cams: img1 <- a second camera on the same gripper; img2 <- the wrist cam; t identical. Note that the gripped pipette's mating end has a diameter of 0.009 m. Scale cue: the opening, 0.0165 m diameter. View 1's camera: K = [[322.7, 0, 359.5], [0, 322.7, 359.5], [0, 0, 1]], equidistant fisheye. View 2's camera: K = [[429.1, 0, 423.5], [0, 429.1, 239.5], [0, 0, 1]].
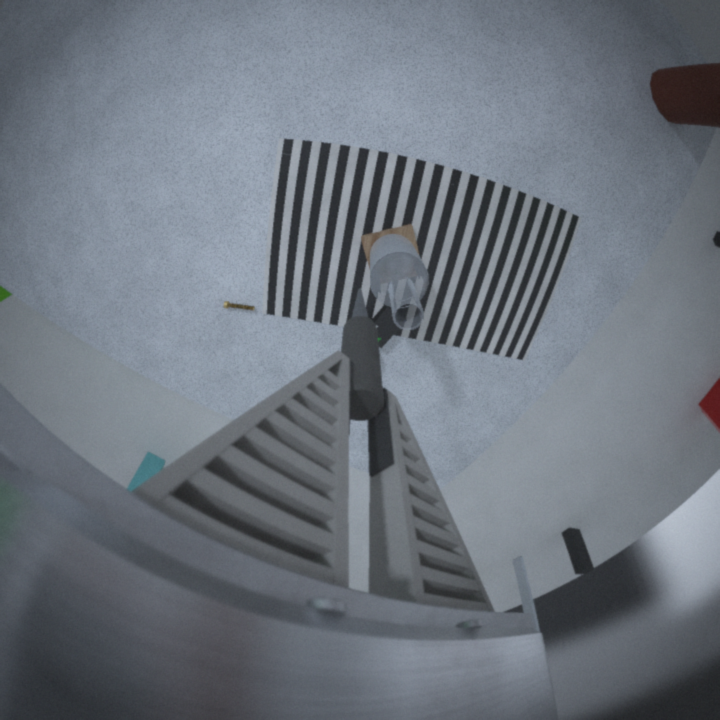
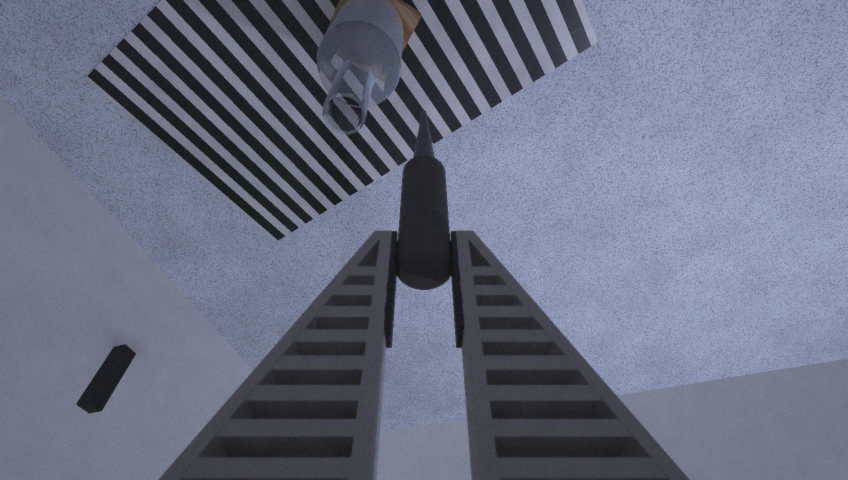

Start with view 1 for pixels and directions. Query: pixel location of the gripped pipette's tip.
[360, 290]
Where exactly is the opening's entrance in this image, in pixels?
[408, 316]
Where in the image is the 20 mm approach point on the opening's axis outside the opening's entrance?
[412, 331]
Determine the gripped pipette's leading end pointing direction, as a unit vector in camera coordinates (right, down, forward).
[0.00, -0.54, 0.84]
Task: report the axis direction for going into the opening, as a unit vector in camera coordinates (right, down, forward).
[0.03, -0.54, 0.84]
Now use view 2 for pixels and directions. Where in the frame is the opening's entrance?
[344, 114]
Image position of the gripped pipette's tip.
[423, 112]
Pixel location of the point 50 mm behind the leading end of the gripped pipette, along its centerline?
[423, 175]
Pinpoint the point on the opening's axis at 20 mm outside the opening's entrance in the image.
[338, 133]
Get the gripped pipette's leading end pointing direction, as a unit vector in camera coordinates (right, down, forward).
[0.00, -0.65, 0.76]
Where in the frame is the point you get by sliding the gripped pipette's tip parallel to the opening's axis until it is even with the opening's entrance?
[423, 101]
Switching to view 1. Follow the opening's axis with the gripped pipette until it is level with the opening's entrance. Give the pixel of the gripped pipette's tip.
[360, 283]
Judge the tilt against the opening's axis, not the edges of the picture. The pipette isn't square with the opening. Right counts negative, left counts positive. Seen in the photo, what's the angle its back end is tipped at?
-2°
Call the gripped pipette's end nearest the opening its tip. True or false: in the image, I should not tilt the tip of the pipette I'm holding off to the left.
True
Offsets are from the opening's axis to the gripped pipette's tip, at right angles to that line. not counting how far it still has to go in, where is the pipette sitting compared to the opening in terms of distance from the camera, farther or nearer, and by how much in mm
nearer, 25 mm
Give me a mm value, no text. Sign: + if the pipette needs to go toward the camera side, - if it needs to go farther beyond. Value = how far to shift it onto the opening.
-25
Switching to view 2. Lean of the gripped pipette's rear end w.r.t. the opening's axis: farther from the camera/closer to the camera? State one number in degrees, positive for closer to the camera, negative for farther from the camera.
-1
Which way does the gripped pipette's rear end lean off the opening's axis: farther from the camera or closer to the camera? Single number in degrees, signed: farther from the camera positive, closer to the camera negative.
1
